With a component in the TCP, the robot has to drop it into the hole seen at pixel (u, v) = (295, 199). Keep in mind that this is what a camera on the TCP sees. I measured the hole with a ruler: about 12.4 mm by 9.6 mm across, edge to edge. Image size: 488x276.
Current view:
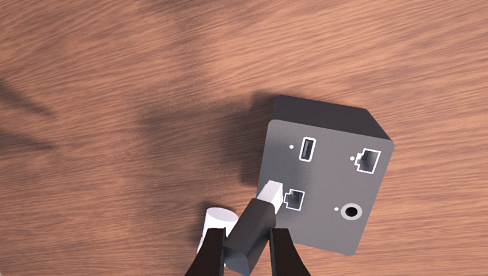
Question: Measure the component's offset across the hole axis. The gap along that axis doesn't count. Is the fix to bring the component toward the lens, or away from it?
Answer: Away from the lens, 21.4 mm.
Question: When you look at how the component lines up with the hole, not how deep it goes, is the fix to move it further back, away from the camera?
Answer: Yes
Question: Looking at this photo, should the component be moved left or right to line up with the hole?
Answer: It should be moved right.
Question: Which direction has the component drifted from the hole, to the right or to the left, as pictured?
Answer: It has drifted to the left.
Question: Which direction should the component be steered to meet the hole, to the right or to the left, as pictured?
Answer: It should be steered to the right.
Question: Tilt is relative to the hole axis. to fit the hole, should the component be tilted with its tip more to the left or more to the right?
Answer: left
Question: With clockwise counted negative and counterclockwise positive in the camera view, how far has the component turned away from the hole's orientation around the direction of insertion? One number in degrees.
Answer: +10°
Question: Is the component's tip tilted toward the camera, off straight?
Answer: Yes.
